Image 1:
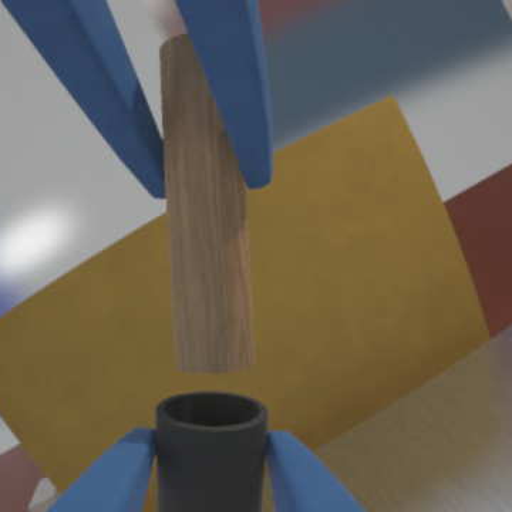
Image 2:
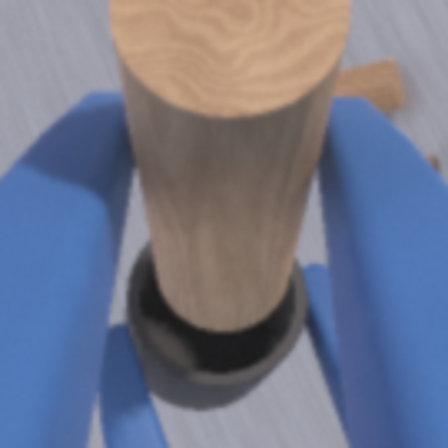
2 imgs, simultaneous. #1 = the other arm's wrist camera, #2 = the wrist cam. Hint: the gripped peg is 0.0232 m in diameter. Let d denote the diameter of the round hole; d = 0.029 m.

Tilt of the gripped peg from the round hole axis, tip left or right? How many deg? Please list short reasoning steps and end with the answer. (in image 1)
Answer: Tip at (215, 364)
50 mm back along its center line: (205, 195)
If it were straight, that would be at (219, 194)
The difference has a component of 13.6 px left
At about 3.47 px/mm, that's 13.6 / 3.47 = 3.9 mm
Its tail end leans asin(3.9 / 50) = 4° that way, so its tip points right
Answer: Right, 4°

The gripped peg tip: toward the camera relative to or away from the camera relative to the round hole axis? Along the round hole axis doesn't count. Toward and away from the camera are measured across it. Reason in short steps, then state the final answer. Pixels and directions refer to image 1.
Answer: Image 1: tip at (215, 364), round hole at (211, 408)
Image 2: tip at (223, 266), round hole at (218, 297)
Let g be the gap along the axis, d the offset away from image 1's camera, and s the offset to the right in image 1
s ≈ 0.7 mm
In image 1 it looks 13.0 mm out along the axis: 0.94 g + 0.34 d = 13.0
In image 2 it looks -1.4 mm across the axis (right is positive): -0.68 d + 0.74 s = -1.4
Solving: g = 12.8 mm, d = 2.8 mm
Answer: Away

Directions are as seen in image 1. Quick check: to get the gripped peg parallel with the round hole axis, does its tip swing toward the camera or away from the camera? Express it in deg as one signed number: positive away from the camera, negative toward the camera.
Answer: 3

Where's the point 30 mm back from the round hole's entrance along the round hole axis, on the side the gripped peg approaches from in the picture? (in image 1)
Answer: (214, 308)

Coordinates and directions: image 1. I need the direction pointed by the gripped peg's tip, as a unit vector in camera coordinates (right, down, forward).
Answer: [0.06, 0.99, 0.15]

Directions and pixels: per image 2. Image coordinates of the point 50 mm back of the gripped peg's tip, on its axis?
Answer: (225, 172)

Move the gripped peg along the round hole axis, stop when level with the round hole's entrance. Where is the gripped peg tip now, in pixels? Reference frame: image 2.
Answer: (216, 282)

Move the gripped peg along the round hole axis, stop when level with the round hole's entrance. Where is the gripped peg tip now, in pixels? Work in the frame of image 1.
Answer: (214, 405)

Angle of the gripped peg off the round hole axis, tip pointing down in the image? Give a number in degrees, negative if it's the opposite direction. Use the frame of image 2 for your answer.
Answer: 1
